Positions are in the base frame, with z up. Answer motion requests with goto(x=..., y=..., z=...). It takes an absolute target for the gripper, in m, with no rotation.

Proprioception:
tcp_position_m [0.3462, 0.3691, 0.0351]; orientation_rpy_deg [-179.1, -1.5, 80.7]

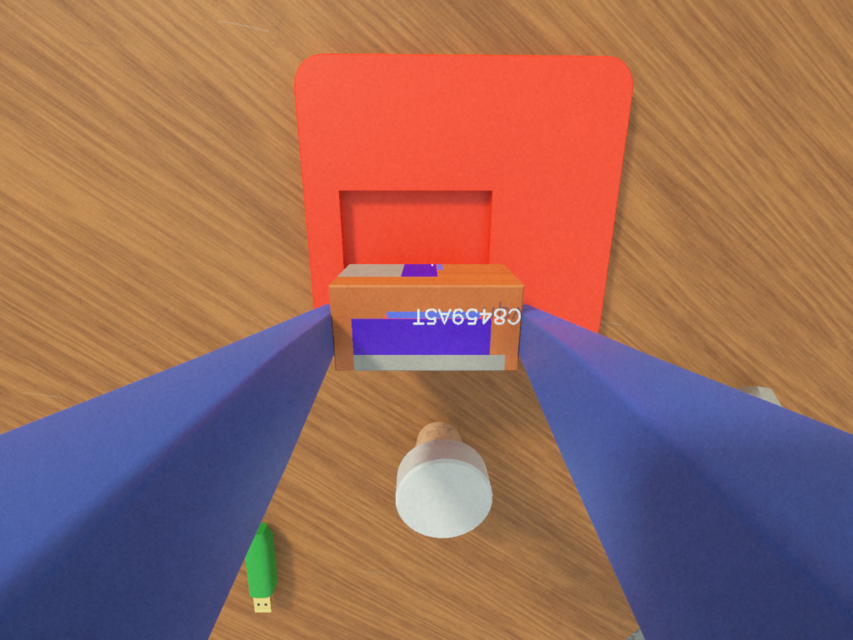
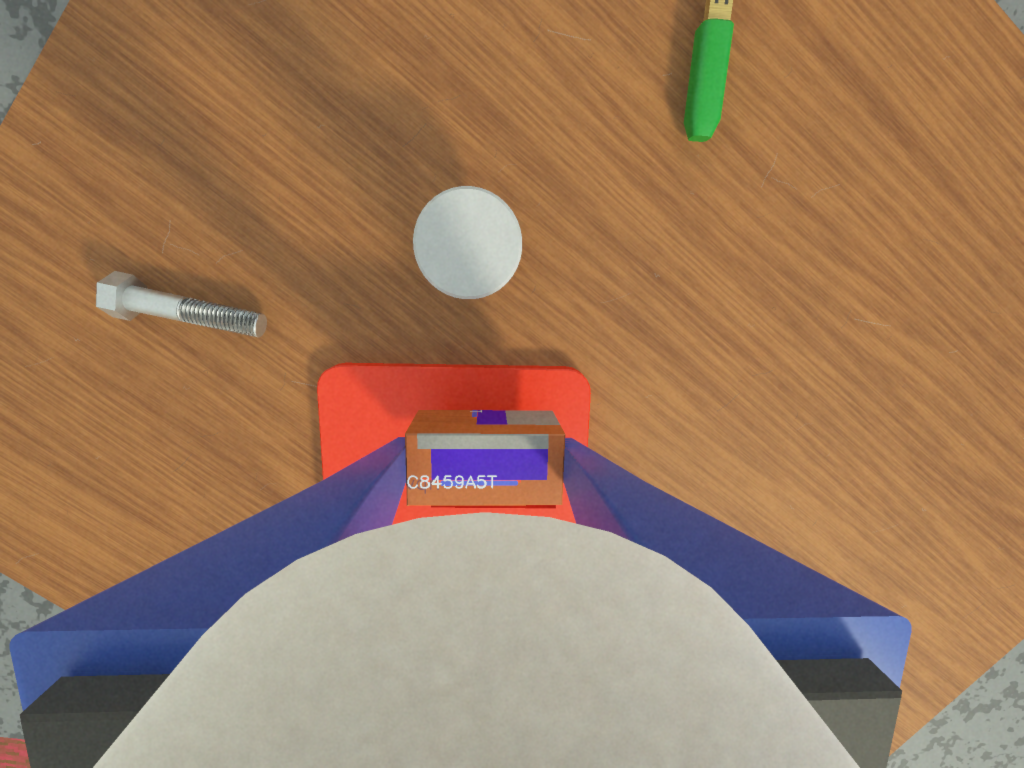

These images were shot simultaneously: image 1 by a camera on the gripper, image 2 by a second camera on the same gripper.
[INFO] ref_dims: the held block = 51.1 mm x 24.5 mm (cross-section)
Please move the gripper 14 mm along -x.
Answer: goto(x=0.3322, y=0.3691, z=0.0351)
